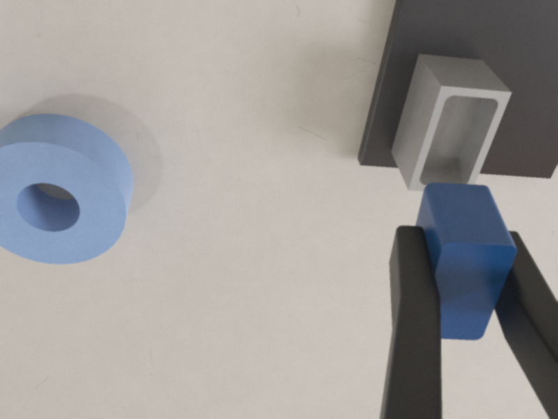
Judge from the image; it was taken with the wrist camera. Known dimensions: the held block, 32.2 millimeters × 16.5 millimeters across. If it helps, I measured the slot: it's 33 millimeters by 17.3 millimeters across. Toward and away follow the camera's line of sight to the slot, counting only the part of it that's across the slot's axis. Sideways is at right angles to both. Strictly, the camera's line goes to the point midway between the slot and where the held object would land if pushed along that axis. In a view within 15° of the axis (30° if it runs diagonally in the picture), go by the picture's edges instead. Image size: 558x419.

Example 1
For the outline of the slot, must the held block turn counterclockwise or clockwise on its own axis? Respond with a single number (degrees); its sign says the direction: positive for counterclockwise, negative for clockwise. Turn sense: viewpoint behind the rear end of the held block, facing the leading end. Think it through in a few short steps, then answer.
Across its leading end, its midline runs from [413, 231] to [475, 234]
Matched to the slot, that would run from [414, 229] to [474, 236]
So it's rolled about 5° counterclockwise
So: -5
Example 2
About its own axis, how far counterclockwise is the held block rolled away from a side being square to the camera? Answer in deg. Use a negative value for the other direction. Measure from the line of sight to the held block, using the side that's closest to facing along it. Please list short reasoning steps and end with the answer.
Across its leading end, its midline runs from [413, 231] to [475, 234]
Square to the camera, that would run from [414, 241] to [476, 224]
So it's rolled about 25° clockwise
So: -25
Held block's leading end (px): [444, 232]
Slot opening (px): [457, 143]
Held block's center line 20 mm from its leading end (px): [461, 287]
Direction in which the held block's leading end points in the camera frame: [0.03, -0.61, 0.79]
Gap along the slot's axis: 40.1 mm
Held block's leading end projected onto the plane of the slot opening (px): [406, 153]
